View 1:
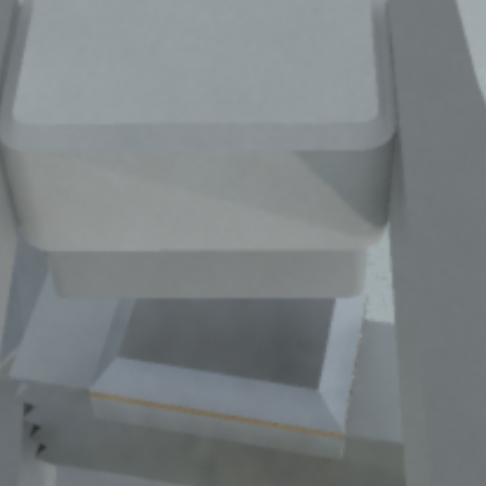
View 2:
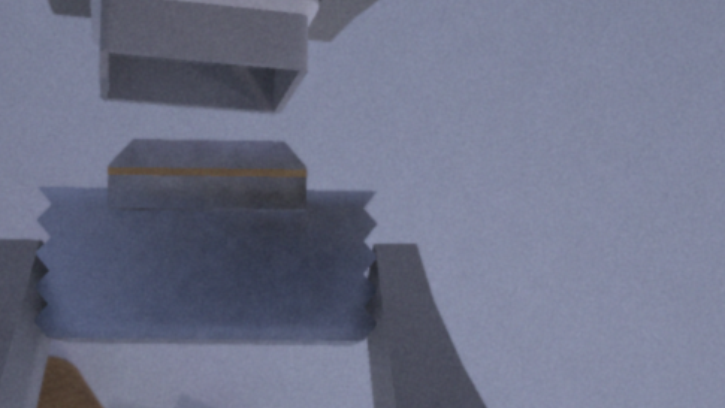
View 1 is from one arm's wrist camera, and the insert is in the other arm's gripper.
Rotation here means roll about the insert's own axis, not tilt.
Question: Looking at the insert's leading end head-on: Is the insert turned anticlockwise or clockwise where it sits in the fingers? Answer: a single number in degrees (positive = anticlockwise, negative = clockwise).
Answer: 0
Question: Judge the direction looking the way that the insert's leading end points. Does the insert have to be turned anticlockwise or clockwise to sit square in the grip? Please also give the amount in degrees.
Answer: 0°
